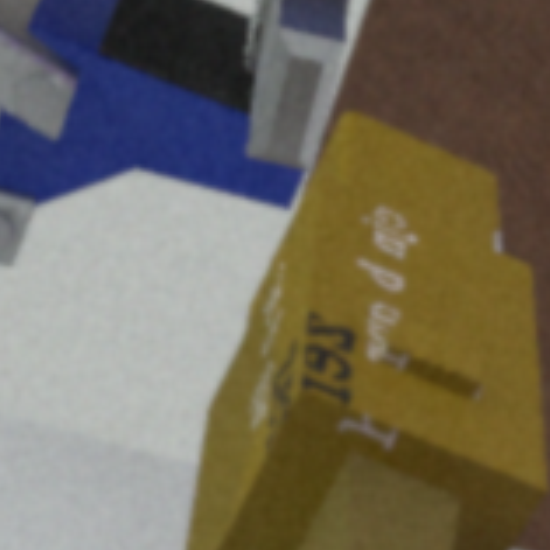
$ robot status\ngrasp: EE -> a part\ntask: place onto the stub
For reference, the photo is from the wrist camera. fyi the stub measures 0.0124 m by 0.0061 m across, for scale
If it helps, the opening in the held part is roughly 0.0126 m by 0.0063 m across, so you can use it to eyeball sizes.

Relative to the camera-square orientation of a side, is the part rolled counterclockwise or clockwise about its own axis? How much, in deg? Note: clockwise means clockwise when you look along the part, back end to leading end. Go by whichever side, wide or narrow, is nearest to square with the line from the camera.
22.3° clockwise
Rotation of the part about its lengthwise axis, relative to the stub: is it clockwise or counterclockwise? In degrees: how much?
10.2° clockwise
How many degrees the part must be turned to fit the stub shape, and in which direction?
10.2° counterclockwise
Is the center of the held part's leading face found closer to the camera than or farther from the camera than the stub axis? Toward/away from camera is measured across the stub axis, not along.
farther
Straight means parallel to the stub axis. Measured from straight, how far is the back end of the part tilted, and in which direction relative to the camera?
1.6°, toward the camera
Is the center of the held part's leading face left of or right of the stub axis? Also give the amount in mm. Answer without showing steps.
6.9 mm right
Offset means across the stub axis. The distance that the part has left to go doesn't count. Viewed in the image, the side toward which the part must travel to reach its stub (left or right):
Left
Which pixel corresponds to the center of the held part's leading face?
[370, 245]
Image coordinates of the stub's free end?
[294, 108]
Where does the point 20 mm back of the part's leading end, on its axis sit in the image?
[363, 367]
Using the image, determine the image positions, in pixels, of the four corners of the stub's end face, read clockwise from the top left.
[290, 54], [324, 62], [298, 160], [265, 152]
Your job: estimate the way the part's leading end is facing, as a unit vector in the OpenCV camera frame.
[0.04, -0.60, 0.80]
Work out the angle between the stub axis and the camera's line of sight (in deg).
24.4
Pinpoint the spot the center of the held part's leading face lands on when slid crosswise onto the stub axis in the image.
[285, 219]
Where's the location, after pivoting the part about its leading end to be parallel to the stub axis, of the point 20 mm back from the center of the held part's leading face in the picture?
[367, 374]
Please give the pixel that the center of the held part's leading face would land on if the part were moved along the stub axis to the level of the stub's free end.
[372, 133]
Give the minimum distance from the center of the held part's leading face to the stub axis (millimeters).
7.2
